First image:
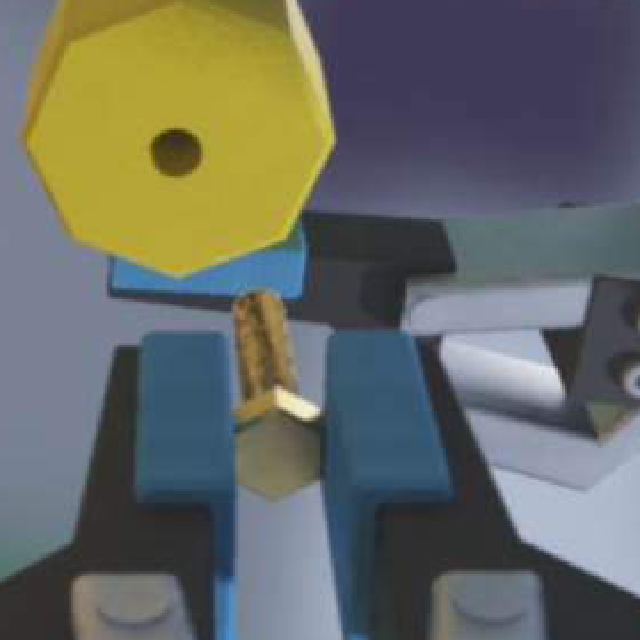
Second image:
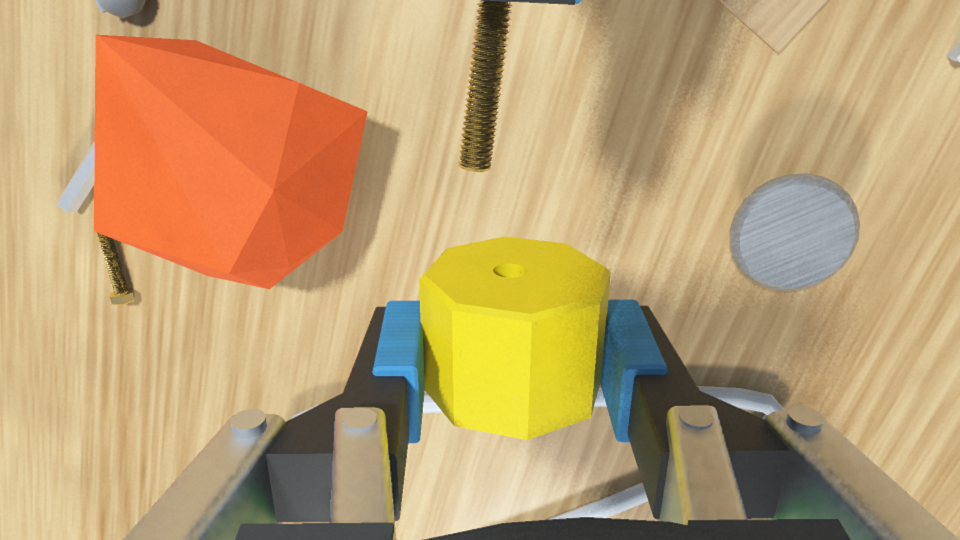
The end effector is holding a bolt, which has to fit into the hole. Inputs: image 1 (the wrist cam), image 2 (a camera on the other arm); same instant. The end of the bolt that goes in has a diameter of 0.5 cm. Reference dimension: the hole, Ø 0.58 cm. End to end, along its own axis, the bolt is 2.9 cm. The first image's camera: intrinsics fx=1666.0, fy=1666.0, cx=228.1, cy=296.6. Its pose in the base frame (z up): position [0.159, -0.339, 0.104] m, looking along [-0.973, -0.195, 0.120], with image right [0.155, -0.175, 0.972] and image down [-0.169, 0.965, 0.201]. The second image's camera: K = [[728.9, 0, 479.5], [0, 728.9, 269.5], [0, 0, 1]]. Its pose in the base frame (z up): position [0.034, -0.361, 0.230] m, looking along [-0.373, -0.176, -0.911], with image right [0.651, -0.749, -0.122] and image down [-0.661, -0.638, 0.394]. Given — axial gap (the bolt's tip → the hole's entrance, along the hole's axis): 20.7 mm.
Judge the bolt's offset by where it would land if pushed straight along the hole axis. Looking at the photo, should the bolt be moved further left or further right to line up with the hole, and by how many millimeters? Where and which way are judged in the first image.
Further left, 7.6 mm

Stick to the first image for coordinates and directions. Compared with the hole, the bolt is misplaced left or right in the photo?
Right

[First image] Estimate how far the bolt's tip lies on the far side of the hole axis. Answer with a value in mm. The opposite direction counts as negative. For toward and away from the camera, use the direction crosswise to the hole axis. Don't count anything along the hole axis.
7.2

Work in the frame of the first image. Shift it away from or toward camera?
Toward

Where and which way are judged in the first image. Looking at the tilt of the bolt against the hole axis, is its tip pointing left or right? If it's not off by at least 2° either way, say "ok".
ok

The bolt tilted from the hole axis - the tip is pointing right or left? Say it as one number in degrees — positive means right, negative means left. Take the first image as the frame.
-0.7

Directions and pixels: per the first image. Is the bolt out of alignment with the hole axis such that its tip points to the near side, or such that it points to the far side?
far side

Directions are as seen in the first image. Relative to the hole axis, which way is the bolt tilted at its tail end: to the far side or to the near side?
near side
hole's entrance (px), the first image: (175, 153)
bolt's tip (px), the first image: (258, 310)
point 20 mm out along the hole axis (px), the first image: (175, 244)
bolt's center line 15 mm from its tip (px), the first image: (267, 379)
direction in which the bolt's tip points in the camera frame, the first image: [-0.04, -0.40, 0.92]
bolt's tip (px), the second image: (474, 167)
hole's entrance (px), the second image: (509, 270)
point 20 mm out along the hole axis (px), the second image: (512, 156)
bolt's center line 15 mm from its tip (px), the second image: (487, 64)
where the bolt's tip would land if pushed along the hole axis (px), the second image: (474, 293)
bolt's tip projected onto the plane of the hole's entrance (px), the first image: (249, 210)

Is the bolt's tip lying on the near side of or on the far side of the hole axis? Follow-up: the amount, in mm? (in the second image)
8.7 mm to the near side

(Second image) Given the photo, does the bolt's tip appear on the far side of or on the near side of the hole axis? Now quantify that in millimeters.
8.7 mm to the near side
